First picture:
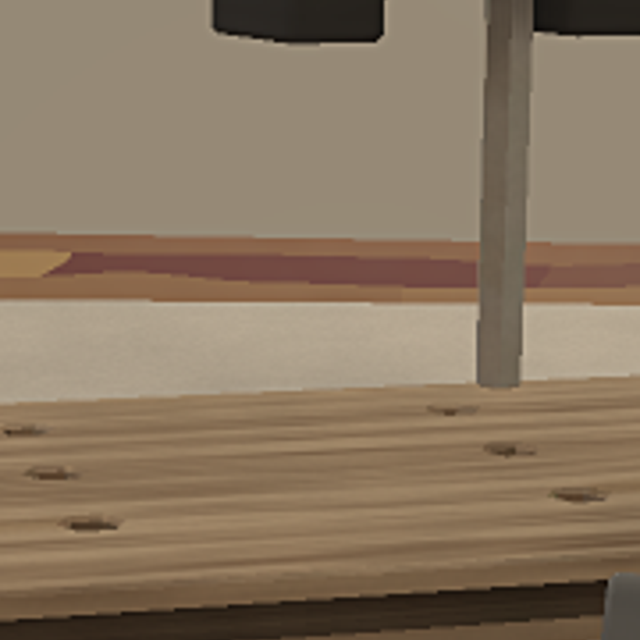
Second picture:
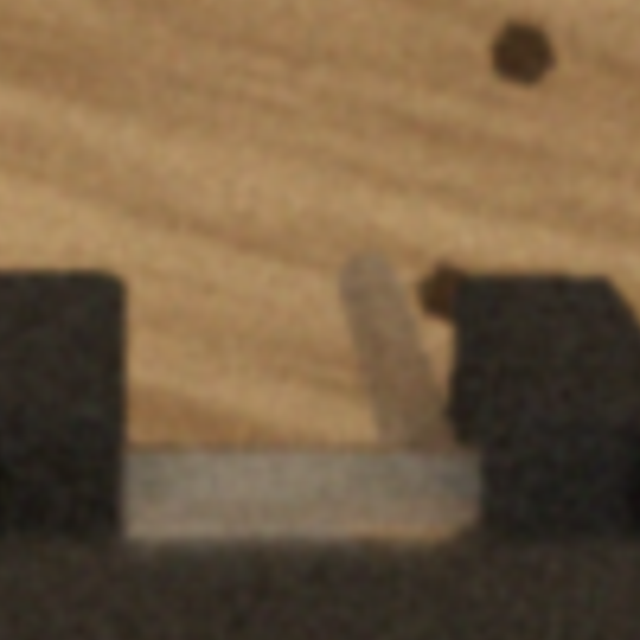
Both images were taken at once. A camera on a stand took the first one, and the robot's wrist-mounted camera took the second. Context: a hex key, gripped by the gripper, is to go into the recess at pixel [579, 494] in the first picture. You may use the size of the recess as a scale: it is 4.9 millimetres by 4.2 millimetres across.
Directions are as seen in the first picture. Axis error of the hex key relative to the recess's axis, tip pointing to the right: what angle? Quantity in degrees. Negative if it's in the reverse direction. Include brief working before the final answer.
Tip at [497, 385]
30 mm back along its center line: [509, 34]
If it were straight, that would be at [509, 34]
The difference has a component of 0.0 px to the left
At about 11.97 px/mm, that's 0.0 / 11.97 = 0.0 mm
Its rear end leans asin(0.0 / 30) = 0° that way
Final answer: 0

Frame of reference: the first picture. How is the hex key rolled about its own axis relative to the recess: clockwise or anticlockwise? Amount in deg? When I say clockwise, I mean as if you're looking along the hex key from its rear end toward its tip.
15° anticlockwise

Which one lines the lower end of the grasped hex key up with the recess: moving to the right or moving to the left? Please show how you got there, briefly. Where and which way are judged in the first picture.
Tip at [497, 385], recess at [579, 494]
Gap along the axis ≈ 9.7 mm
Pushed straight in, it lands at [494, 494]
Its miss has a component of 85.0 px to the left
Scale that way ≈ 11.46 px/mm
Offset = 85.0 / 11.46 = 7.4 mm
Final answer: right

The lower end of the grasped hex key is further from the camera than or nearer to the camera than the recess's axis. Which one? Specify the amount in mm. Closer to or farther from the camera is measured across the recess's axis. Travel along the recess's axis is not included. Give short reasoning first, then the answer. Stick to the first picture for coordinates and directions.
The first picture: tip at [497, 385], recess at [579, 494]
The second picture: tip at [367, 280], recess at [449, 298]
Let g be the gap along the axis, d the offset away from the first picture's camera, and s the offset to the right in the first picture
s ≈ -7.4 mm
In the first picture it looks 9.2 mm out along the axis: 0.97 g + 0.25 d = 9.2
In the second picture it looks -4.4 mm across the axis (right is positive): 0.87 d + 0.5 s = -4.4
Solving: g = 9.7 mm, d = -0.8 mm
Final answer: 0.8 mm nearer
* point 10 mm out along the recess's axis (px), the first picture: [584, 382]
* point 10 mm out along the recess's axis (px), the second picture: [464, 334]
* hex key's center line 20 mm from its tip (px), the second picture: [392, 359]
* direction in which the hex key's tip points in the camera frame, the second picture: [-0.03, -0.27, 0.96]
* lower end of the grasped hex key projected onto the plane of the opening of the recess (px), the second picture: [357, 247]
